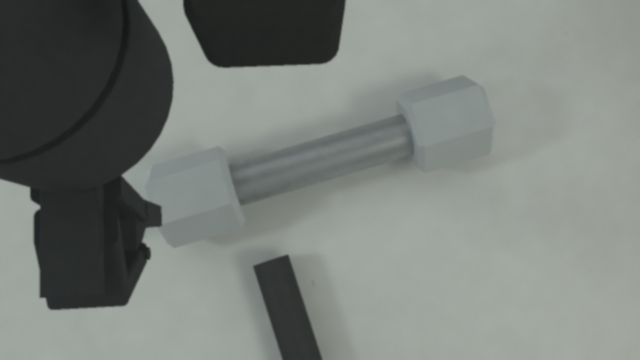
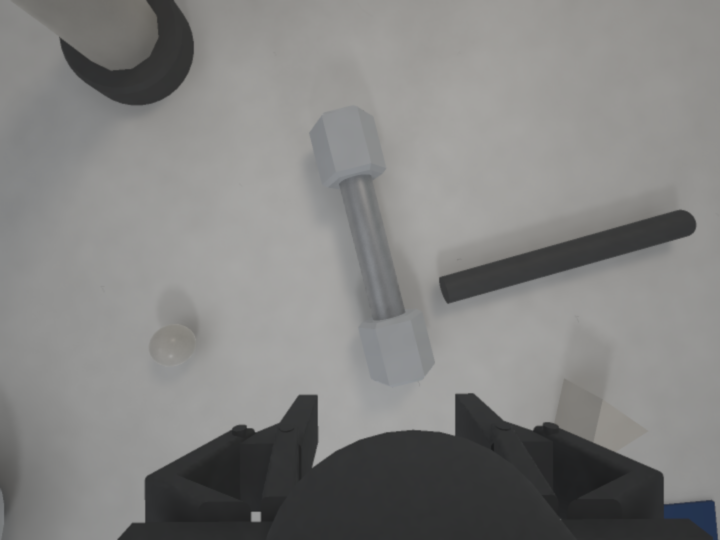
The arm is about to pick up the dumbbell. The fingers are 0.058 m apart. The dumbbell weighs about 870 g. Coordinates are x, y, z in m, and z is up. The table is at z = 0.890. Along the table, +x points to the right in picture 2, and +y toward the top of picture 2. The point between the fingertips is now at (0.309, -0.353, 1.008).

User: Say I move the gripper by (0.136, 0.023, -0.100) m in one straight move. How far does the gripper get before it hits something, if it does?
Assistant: All the way

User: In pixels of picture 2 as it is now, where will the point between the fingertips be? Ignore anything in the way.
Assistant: (563, 323)

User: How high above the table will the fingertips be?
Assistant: 0.017 m

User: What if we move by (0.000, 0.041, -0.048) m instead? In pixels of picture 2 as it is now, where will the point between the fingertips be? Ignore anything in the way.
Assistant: (379, 307)

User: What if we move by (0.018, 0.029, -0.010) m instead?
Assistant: (424, 345)

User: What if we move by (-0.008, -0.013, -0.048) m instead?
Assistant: (365, 402)

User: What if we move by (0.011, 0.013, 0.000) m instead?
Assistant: (412, 388)

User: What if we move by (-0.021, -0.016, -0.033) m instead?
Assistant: (341, 420)

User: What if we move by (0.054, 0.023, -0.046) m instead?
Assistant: (474, 340)

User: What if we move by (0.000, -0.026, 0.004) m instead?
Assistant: (387, 484)

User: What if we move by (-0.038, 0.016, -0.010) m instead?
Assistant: (300, 372)
